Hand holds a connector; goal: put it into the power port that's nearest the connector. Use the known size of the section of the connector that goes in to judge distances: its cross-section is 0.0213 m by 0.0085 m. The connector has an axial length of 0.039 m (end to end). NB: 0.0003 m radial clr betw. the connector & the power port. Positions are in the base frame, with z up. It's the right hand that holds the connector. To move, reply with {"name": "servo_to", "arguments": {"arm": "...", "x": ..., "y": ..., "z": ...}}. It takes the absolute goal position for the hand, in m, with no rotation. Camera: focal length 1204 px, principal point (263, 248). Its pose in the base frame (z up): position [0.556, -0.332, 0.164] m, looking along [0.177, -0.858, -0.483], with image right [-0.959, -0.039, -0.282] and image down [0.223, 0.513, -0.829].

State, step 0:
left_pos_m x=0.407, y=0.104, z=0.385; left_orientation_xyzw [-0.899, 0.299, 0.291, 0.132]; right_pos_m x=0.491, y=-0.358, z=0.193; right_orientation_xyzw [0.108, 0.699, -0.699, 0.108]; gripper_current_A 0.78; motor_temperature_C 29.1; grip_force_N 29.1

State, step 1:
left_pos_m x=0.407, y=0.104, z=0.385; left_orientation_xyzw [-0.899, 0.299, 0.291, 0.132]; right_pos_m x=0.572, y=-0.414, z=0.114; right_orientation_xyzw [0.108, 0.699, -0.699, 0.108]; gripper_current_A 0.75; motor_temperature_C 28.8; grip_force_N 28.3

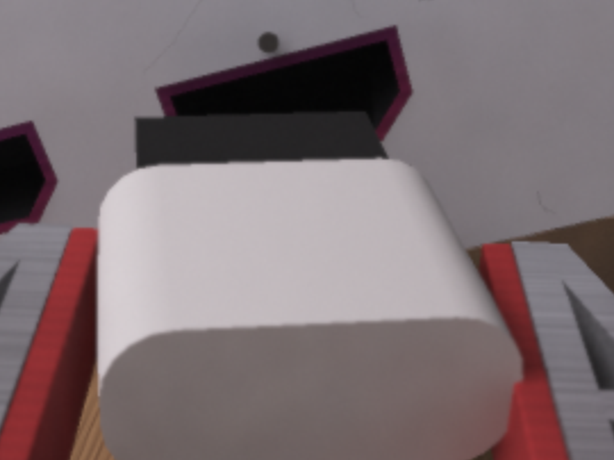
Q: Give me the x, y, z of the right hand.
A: x=0.572, y=-0.414, z=0.114

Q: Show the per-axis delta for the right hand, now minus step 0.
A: x=0.081, y=-0.056, z=-0.079

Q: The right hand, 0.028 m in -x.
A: {"name": "servo_to", "arguments": {"arm": "right", "x": 0.544, "y": -0.414, "z": 0.114}}
